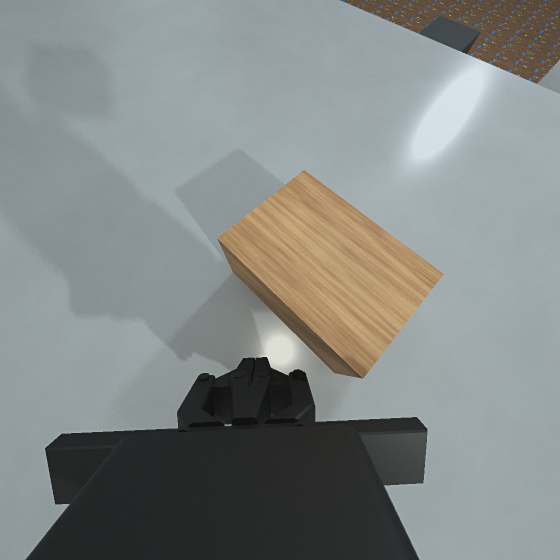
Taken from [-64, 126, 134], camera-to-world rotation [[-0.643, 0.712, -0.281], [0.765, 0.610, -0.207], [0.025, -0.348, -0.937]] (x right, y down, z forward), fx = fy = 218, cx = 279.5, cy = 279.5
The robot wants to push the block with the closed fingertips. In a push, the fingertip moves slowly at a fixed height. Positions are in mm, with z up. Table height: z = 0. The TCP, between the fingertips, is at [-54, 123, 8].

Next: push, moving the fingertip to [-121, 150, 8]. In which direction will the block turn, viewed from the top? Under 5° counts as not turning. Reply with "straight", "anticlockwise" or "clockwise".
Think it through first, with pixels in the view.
The push goes from [255, 372] to [367, 310].
In the view, it goes mostly right.
The center of mass is at [319, 273]. Projected to the push's height, it's at [315, 281].
The push's line passes below the center of mass.
Pushing right, below the center of mass, turns it counterclockwise.
Answer: anticlockwise
